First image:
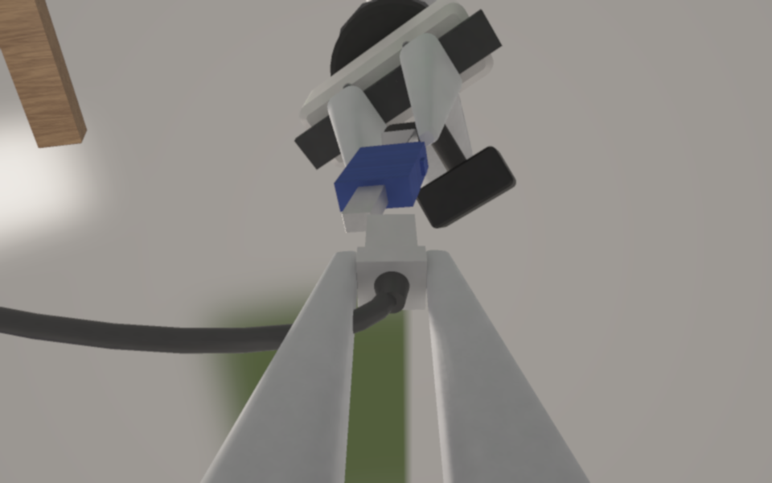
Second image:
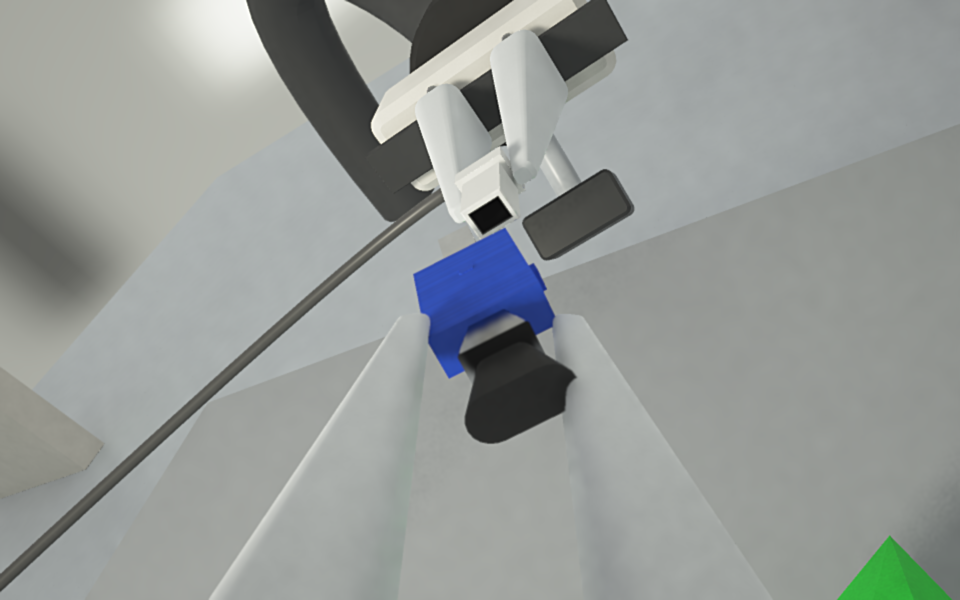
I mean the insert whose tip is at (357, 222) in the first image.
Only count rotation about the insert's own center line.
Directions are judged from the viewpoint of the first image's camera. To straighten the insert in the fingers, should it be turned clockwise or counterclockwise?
counterclockwise
